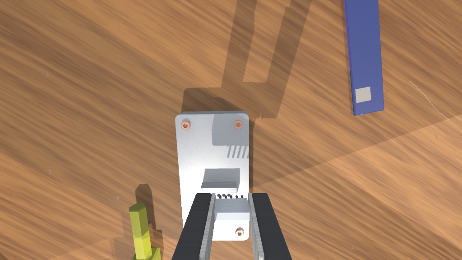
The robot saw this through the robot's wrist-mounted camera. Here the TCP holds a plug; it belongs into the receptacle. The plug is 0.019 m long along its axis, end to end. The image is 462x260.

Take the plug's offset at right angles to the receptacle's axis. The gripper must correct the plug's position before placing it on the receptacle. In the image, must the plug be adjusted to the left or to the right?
To the left

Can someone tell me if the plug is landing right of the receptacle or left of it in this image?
It's landing right of it.

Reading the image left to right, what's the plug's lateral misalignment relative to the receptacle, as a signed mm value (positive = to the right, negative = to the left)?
+6 mm

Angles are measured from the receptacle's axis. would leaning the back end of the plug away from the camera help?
yes

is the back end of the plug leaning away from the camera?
no

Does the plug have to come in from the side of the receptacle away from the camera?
No
